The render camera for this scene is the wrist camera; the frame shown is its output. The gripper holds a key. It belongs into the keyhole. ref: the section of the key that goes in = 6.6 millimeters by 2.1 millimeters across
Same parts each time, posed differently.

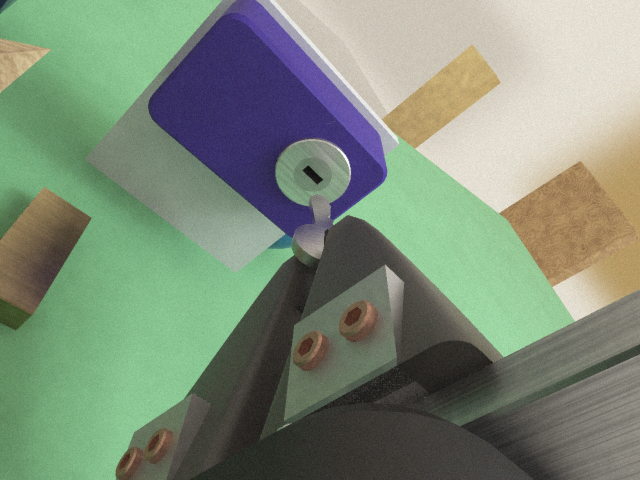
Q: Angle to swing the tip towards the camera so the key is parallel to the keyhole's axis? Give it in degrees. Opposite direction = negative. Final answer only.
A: 6.7

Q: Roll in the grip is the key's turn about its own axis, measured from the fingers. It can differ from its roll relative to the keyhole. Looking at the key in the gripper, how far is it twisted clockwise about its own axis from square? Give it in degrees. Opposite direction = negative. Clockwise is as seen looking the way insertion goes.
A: -29.7

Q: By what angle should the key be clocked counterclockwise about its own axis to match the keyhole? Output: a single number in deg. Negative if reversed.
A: -29.7
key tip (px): [318, 198]
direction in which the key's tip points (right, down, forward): [-0.10, -0.49, 0.87]

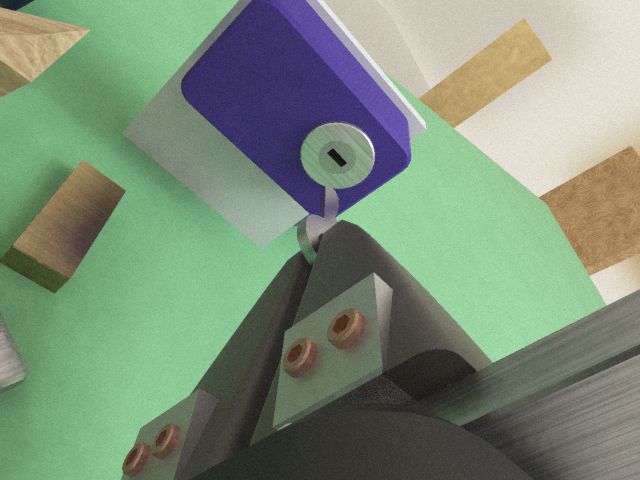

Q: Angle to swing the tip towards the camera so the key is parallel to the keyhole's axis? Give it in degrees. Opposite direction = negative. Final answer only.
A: 4.5

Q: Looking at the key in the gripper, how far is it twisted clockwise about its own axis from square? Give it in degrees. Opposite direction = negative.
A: 0.0

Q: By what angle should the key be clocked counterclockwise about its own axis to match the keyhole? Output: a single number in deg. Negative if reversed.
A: 0.0
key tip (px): [330, 190]
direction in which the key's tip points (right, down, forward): [0.03, -0.57, 0.82]

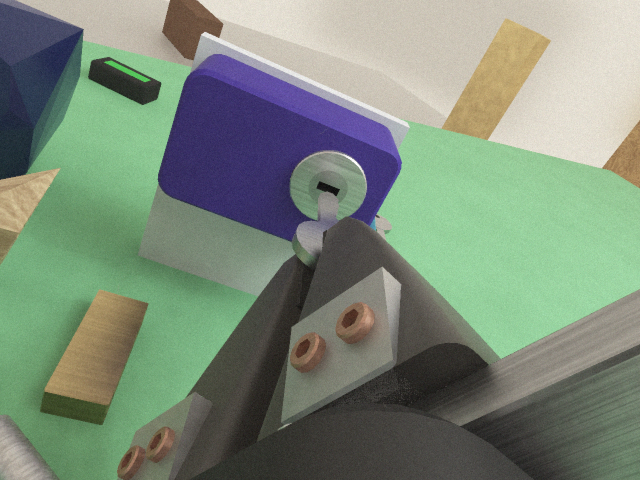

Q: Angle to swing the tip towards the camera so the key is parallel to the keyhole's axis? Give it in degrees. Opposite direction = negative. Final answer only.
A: -0.2

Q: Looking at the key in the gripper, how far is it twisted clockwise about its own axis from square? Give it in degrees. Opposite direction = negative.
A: -23.5

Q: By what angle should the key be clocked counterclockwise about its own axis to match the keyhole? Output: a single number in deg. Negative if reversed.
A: 0.0
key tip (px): [329, 195]
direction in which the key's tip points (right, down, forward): [0.00, -0.52, 0.86]

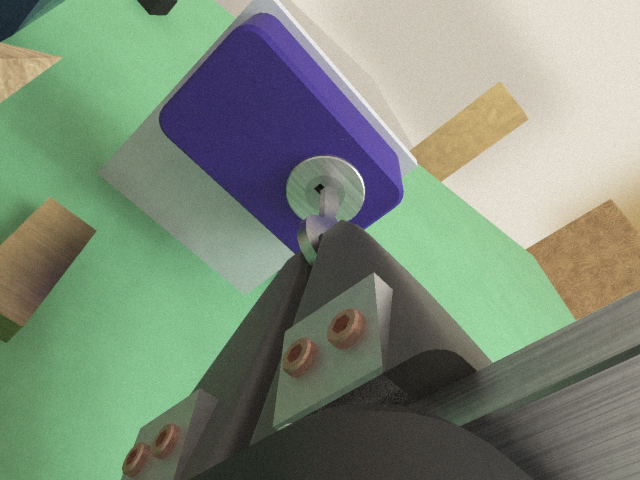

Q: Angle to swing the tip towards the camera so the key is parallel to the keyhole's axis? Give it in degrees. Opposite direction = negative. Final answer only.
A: -2.3

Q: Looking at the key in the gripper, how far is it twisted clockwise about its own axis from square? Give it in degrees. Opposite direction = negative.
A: 0.0

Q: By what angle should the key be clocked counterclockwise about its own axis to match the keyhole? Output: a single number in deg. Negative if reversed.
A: 0.0
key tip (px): [330, 190]
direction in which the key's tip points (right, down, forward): [0.03, -0.57, 0.82]

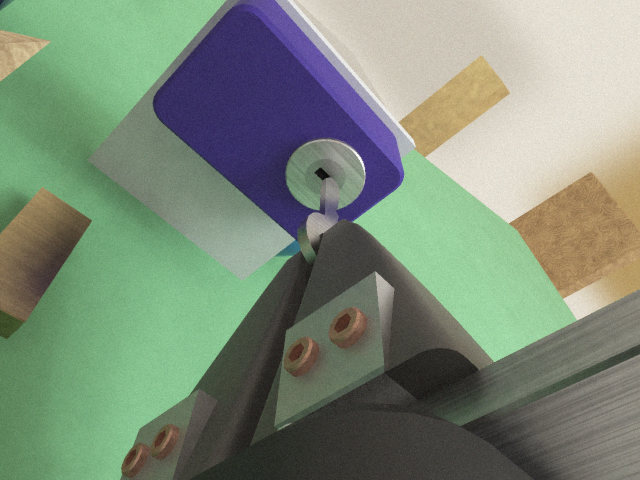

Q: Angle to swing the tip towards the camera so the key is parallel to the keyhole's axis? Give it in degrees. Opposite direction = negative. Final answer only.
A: -5.6

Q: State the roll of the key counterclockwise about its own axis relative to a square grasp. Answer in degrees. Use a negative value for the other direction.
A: 0.1

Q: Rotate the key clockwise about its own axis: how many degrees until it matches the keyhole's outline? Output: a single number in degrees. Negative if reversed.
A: 0.0
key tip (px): [331, 181]
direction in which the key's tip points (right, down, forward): [0.03, -0.65, 0.76]

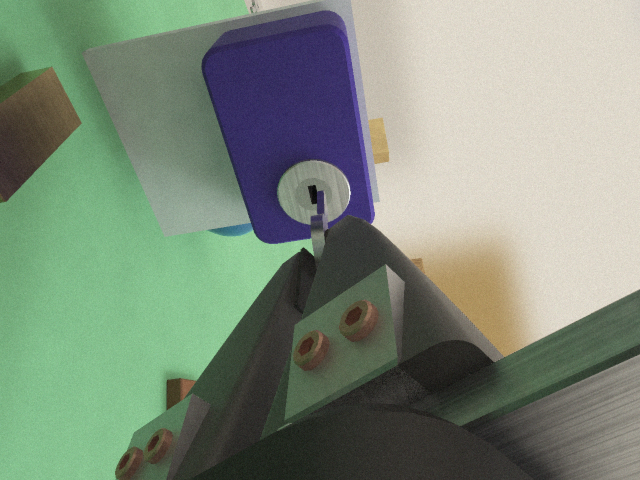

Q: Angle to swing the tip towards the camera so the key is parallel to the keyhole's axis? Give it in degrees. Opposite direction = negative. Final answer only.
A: 0.6

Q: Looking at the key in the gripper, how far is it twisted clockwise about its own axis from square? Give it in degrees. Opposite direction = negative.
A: 31.6

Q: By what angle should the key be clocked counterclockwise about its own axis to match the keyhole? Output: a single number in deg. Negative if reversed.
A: -0.3
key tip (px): [322, 195]
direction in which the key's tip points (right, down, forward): [-0.01, -0.55, 0.83]

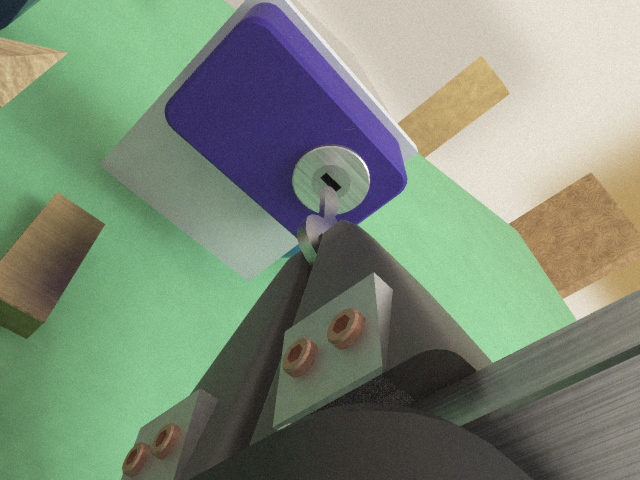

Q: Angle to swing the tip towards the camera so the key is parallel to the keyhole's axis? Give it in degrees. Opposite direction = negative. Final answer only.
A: 0.0

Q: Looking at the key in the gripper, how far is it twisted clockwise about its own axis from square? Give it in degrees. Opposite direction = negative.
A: 0.0

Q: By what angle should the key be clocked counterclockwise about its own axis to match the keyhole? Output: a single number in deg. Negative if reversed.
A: 0.0
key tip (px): [330, 190]
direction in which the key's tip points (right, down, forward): [0.03, -0.57, 0.82]

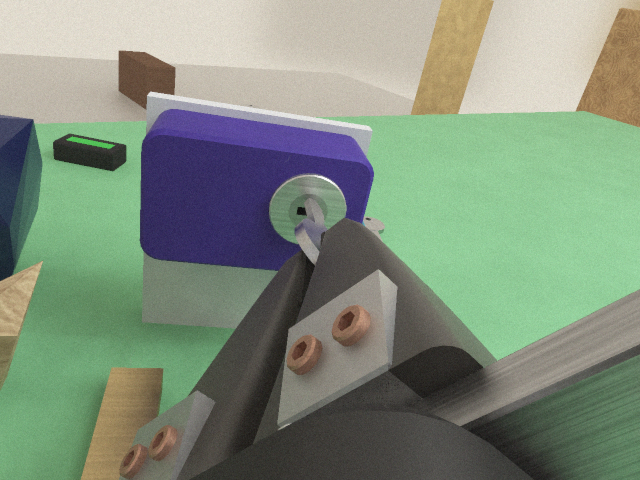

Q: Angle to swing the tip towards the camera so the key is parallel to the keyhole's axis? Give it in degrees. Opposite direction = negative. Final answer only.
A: 0.8

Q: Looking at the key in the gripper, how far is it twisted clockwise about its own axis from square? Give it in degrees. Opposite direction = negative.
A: 0.1

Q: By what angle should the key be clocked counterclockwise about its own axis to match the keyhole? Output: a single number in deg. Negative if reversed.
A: 36.0
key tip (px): [312, 203]
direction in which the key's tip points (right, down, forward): [-0.12, -0.47, 0.87]
